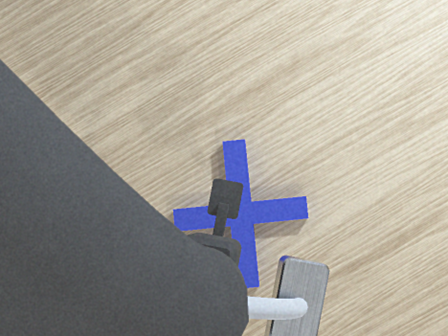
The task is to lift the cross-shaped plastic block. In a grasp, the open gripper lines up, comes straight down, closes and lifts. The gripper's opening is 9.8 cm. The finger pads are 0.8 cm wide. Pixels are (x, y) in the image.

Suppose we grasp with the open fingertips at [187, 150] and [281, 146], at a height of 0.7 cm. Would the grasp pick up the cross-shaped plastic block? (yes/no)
yes
